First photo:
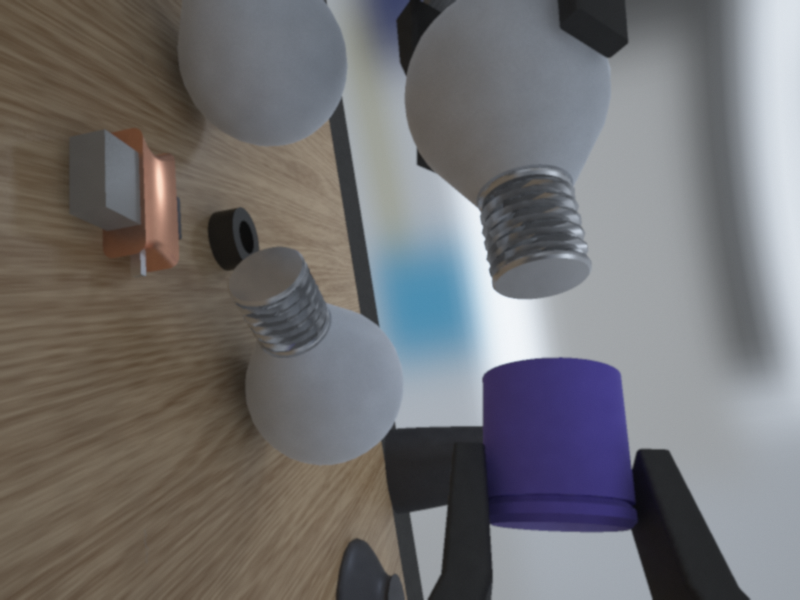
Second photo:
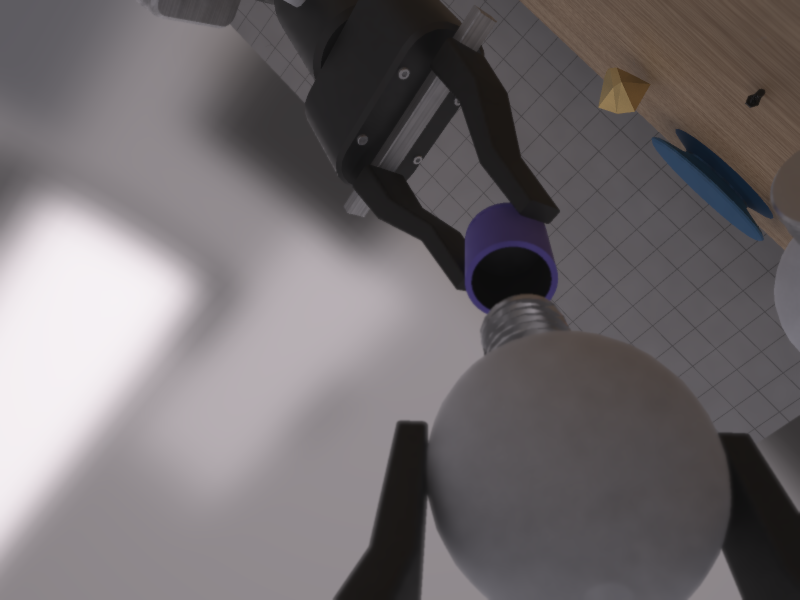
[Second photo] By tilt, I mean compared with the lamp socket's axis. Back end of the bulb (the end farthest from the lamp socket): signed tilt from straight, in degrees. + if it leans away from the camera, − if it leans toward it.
-6°

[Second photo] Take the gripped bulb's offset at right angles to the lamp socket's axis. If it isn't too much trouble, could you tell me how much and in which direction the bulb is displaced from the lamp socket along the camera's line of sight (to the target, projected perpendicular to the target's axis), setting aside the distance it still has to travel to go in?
1.3 mm away from the camera

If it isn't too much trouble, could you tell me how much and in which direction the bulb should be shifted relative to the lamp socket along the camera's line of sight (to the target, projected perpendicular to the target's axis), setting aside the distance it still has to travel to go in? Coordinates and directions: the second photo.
1.3 mm toward the camera

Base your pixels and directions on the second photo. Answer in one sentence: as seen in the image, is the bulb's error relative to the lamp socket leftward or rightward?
Its error is rightward.

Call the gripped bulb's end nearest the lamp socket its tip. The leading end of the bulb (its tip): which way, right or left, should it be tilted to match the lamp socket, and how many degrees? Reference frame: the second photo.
Right, 5°

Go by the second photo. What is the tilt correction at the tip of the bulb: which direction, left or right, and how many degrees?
Right, 5°

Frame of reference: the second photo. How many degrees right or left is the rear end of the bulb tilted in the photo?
5° right.
